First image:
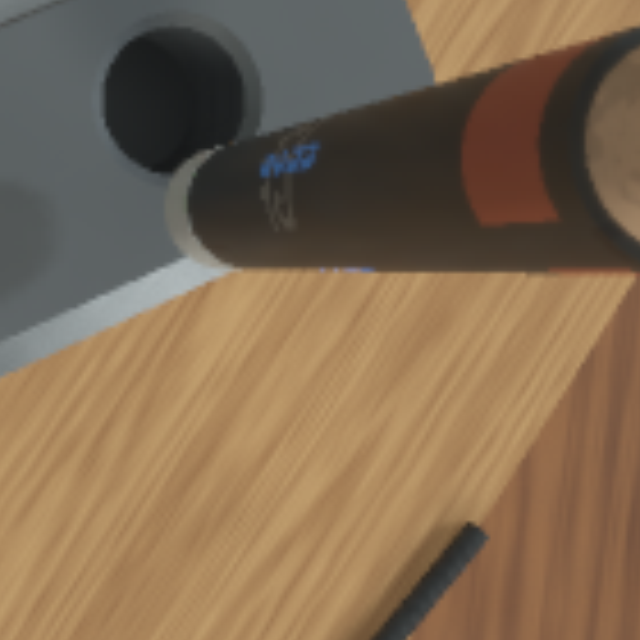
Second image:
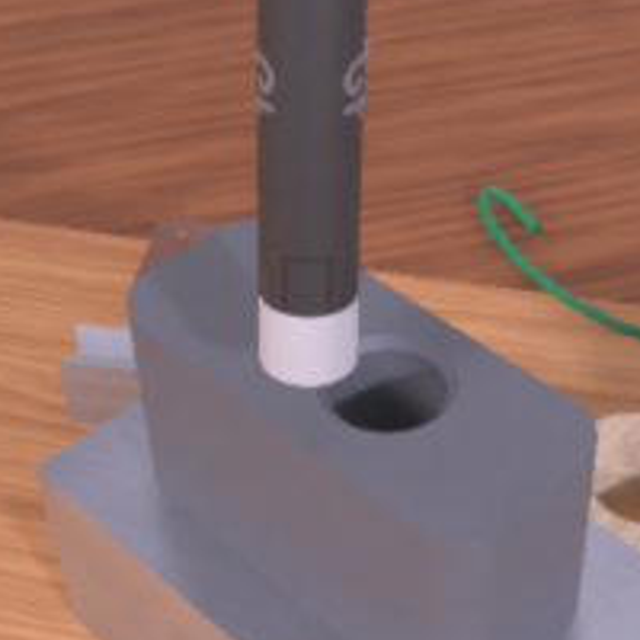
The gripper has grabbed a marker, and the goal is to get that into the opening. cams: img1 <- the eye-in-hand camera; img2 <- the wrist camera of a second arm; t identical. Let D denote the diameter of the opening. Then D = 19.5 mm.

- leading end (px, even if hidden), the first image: (222, 209)
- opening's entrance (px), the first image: (178, 100)
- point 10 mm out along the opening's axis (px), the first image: (204, 98)
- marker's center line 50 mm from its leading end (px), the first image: (361, 190)
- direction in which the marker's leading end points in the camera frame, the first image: [-0.11, 0.07, 0.99]
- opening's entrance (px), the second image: (387, 382)
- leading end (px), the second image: (308, 361)
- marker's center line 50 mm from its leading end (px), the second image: (310, 60)
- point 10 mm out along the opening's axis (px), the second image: (386, 335)
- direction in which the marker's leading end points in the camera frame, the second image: [-0.09, 0.86, 0.50]
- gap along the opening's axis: 11.1 mm
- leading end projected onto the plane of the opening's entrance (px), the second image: (311, 413)
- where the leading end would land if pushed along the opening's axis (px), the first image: (192, 205)

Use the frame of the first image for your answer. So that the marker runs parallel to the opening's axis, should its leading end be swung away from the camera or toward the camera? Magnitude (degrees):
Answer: toward, 5 degrees

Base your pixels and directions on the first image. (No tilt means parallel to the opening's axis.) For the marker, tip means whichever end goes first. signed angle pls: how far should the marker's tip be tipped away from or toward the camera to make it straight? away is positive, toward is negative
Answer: -5°

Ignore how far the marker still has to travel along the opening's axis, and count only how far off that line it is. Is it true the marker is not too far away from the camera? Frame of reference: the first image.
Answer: No

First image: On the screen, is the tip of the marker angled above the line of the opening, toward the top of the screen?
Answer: No

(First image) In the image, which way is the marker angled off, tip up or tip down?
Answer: Tip down

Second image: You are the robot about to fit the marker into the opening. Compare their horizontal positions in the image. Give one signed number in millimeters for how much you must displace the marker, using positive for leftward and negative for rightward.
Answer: -12.1 mm

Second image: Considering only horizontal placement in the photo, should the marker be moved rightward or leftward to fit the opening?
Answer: It should be moved rightward.

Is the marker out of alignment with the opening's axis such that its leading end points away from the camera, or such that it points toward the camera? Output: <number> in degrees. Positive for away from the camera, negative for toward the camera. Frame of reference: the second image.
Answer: -7

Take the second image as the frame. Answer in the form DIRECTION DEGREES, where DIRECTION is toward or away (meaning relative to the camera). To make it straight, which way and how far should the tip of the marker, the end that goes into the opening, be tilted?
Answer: away 7
